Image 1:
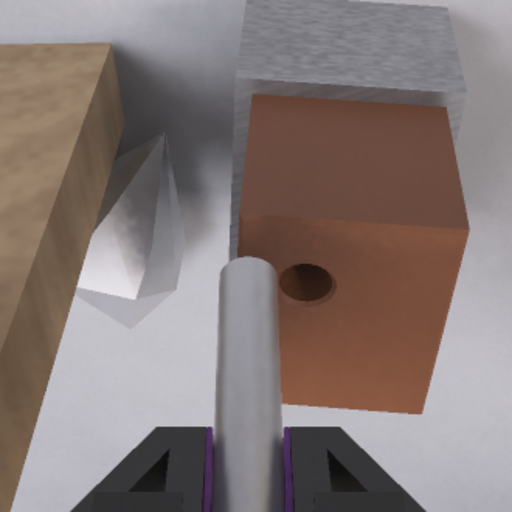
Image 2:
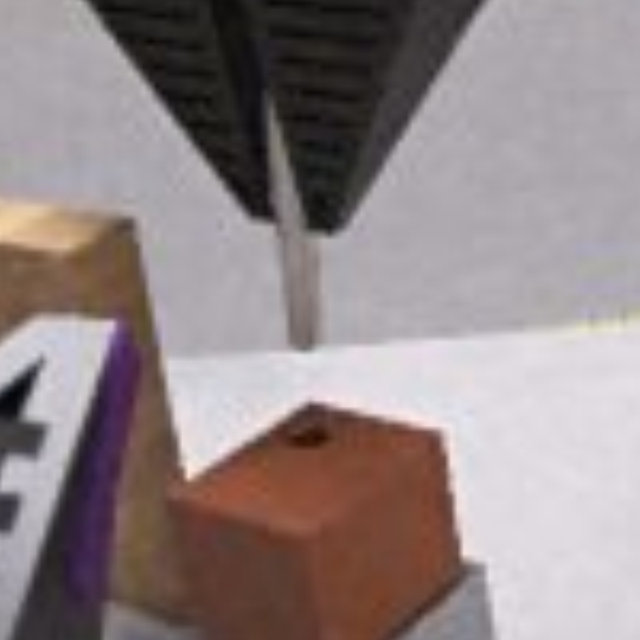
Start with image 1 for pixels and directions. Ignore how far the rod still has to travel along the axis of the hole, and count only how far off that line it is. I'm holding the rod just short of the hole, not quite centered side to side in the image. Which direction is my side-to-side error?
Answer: Leftward.

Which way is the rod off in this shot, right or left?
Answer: It's off to the left.

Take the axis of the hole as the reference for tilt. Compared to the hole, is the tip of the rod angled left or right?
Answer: Left.

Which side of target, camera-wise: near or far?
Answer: Near.

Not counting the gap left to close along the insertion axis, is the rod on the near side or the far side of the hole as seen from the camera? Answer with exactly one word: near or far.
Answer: near
